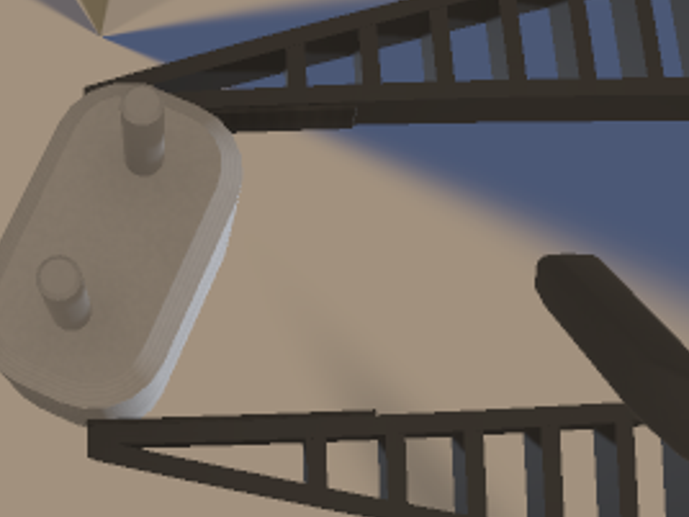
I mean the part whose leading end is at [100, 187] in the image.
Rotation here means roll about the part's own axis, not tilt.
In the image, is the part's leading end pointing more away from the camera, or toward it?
Toward

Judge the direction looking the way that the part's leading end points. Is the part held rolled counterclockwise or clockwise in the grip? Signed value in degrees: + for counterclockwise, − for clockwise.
25

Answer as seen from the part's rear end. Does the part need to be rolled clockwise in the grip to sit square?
Yes
